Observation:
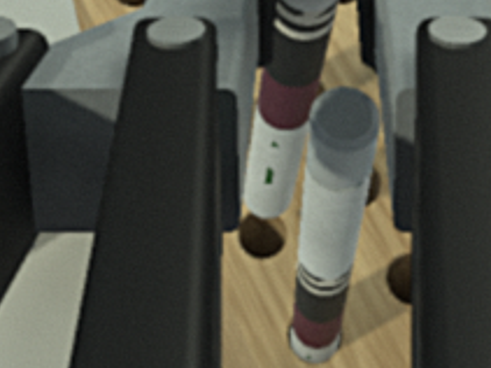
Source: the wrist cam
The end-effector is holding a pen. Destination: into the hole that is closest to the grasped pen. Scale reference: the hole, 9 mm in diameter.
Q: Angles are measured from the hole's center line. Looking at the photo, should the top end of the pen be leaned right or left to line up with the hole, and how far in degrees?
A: Left, 4°
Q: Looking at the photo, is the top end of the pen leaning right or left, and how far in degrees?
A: Right, 4°
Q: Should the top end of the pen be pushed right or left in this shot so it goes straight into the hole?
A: Left.
